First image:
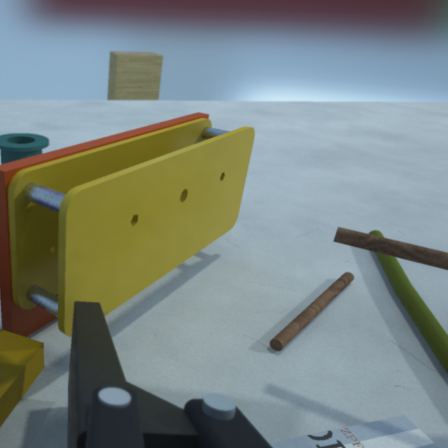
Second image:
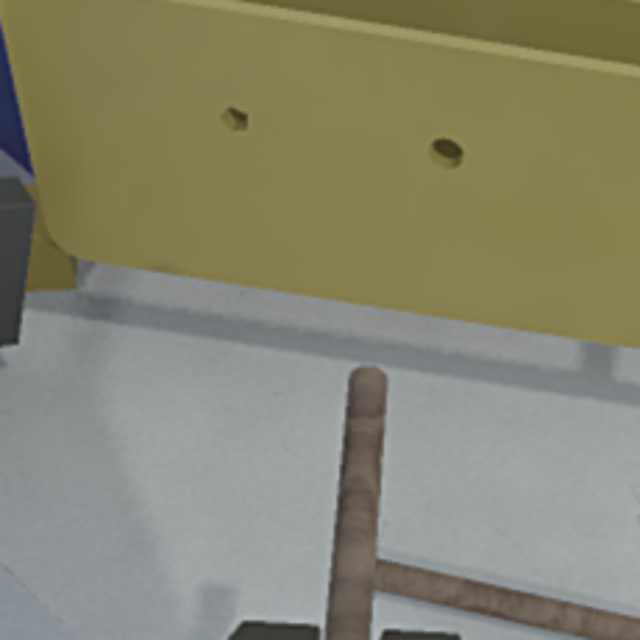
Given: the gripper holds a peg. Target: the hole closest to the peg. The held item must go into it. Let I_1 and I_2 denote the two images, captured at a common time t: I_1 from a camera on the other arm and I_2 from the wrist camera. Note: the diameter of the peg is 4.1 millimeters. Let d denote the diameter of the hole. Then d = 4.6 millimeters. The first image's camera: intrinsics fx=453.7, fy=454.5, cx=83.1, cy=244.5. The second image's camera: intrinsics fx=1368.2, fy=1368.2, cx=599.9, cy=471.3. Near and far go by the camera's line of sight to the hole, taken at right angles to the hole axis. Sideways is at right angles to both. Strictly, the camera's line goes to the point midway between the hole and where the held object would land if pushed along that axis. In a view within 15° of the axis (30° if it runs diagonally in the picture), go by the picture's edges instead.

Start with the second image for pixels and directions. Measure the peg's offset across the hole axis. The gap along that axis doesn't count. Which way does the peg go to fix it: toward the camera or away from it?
Away from the camera, 2 mm.

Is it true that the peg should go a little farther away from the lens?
Yes

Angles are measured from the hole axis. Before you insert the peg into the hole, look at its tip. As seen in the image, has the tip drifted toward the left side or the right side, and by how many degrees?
The left side, 9 degrees

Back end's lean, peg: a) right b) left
a

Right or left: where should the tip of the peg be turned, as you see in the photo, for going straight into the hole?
right
